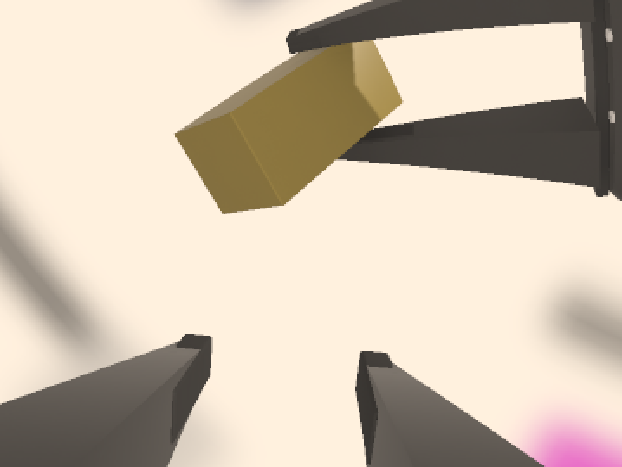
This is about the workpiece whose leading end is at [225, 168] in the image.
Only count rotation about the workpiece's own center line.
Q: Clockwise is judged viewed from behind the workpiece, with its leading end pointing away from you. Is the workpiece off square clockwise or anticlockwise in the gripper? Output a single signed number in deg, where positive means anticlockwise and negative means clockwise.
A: -16
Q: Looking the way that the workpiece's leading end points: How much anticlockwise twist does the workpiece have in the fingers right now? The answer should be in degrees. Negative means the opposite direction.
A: -16
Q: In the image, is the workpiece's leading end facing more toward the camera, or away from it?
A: toward
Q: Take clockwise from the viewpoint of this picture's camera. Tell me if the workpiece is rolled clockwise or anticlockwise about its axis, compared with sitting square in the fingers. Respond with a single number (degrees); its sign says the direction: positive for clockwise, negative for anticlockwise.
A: -16
